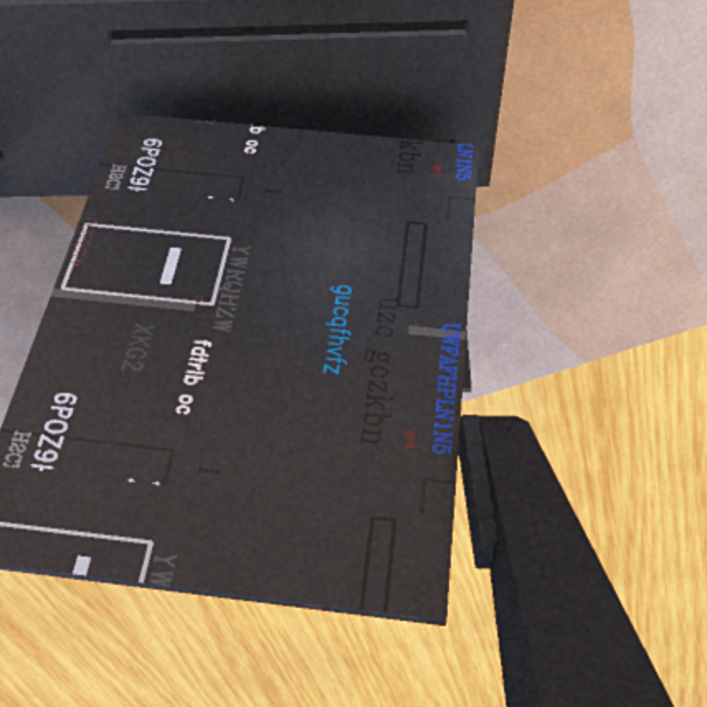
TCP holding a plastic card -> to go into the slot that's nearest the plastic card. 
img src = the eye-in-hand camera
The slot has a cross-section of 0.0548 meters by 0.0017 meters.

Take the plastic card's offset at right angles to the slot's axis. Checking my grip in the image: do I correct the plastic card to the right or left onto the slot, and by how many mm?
Left, 2 mm
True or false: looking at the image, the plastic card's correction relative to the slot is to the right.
False
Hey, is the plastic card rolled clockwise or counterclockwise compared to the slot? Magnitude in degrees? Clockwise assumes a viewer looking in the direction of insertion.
Clockwise, 2 deg
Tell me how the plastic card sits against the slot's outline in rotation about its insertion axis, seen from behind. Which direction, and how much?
Clockwise, 2 degrees
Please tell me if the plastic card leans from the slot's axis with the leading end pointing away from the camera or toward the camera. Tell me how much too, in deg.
Away, 8 deg
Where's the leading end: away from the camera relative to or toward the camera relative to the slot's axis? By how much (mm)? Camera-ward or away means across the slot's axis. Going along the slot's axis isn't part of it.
Away, 3 mm
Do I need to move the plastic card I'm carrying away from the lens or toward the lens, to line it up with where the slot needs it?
I need to move it toward the lens.
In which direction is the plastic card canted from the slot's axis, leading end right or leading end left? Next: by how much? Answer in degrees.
Right, 7 deg
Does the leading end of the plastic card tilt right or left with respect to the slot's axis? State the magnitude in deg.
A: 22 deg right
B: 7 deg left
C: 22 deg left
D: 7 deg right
D
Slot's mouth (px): [286, 32]
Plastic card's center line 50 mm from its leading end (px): [245, 361]
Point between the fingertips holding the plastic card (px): [218, 427]
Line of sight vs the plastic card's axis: 35 deg
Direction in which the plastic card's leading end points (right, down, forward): [0.15, -0.74, 0.65]
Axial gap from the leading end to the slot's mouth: 18 mm
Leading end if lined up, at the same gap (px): [285, 113]
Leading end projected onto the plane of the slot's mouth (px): [297, 50]
